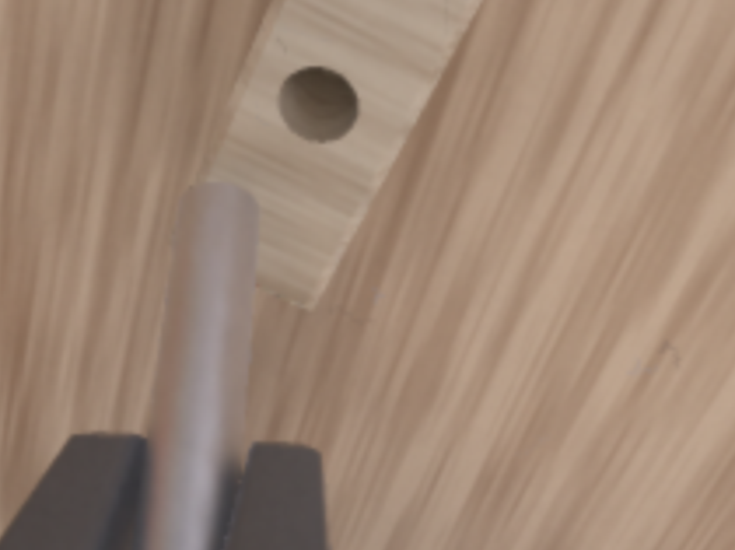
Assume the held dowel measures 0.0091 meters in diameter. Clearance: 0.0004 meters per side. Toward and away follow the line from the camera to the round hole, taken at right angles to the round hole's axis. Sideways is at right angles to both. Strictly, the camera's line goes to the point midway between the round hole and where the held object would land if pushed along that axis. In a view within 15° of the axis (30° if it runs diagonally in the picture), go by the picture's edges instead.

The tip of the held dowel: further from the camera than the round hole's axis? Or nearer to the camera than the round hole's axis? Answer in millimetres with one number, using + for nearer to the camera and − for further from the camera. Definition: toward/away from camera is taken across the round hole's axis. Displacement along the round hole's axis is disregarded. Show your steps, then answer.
Tip at (219, 209), round hole at (318, 105)
Gap along the axis ≈ 16.2 mm
Pushed straight in, it lands at (249, 147)
Its miss has a component of 67.1 px further from the camera
Scale that way ≈ 7.32 px/mm
Offset = 67.1 / 7.32 = 9.2 mm
=> -9.2

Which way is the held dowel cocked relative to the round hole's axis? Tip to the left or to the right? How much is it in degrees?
14 degrees left

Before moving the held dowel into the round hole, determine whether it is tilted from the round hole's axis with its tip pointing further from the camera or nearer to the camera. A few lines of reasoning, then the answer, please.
Tip at (219, 209)
30 mm back along its center line: (194, 448)
If it were straight, that would be at (140, 372)
The difference has a component of 65.1 px further from the camera
At about 8.22 px/mm, that's 65.1 / 8.22 = 7.9 mm
Its rear end leans asin(7.9 / 30) = 15° that way, so its tip points nearer to the camera
=> Nearer
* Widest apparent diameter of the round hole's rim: 83 px
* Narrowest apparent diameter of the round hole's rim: 74 px
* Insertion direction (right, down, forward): [0.08, -0.53, 0.84]
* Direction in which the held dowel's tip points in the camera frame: [-0.03, -0.79, 0.61]
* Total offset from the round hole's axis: 10.7 mm
